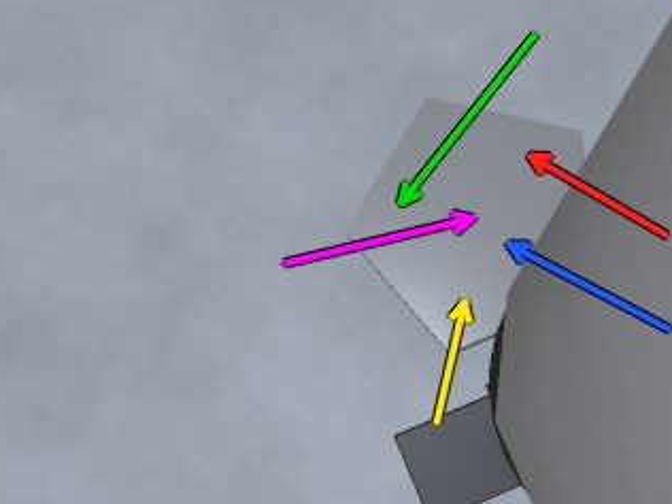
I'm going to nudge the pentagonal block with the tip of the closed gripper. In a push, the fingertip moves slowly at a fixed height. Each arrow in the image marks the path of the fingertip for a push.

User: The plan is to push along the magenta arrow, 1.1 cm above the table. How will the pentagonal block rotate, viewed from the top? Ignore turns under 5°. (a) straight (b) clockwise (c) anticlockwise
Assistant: b
